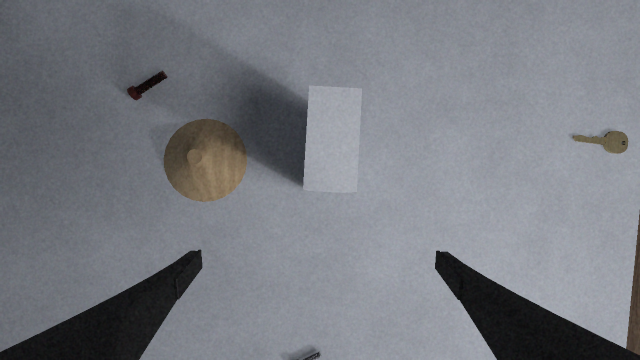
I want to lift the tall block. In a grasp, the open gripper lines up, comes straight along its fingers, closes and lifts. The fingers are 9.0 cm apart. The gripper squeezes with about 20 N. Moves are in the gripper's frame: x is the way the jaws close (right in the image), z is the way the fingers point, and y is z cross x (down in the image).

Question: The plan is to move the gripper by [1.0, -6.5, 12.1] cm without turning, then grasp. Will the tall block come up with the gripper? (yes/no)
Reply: yes

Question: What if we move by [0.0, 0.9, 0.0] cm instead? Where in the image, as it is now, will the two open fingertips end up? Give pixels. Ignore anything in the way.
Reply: [203, 280] and [433, 280]

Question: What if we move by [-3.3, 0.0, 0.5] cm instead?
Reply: [124, 252] and [349, 253]

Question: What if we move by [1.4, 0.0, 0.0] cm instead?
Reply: [237, 258] and [470, 259]
